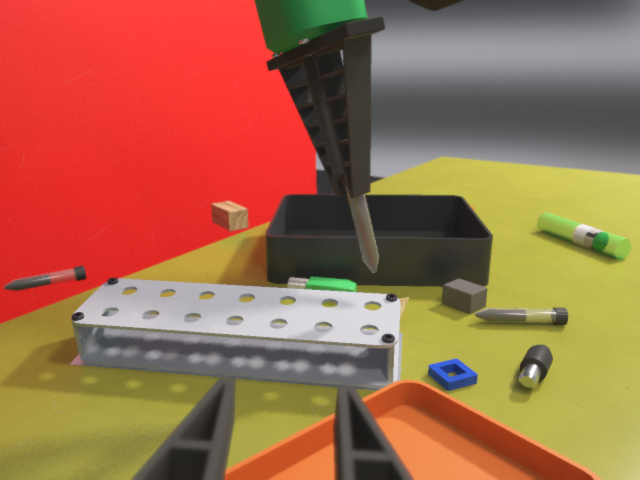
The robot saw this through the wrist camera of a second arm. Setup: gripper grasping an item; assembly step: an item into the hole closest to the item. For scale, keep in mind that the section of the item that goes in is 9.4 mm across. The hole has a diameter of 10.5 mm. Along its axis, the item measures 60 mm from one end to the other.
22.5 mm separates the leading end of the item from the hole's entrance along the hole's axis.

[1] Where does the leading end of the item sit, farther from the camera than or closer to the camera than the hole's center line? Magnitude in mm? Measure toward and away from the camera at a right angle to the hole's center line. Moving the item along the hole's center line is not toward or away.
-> 0.2 mm closer
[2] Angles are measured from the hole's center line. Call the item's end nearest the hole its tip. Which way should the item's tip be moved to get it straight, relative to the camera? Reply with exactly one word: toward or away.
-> away
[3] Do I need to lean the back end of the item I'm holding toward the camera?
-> Yes.
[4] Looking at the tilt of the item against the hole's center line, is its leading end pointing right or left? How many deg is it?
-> 14 deg right
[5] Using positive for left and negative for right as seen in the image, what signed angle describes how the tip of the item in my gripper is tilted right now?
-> -14°
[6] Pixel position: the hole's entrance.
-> [372, 305]
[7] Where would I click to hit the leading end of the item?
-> [374, 272]
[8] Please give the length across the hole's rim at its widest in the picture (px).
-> 18
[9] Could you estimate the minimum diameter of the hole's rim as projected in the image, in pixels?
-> 9
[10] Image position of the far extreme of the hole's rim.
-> [372, 301]
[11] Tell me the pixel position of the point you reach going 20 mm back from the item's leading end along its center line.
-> [366, 239]
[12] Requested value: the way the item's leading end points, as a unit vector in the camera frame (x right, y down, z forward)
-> [0.24, 0.94, 0.22]
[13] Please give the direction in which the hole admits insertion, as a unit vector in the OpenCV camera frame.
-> [0.03, 0.91, 0.42]
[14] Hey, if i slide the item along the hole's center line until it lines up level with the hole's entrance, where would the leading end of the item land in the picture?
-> [373, 305]
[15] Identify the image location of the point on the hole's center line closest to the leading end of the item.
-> [373, 272]
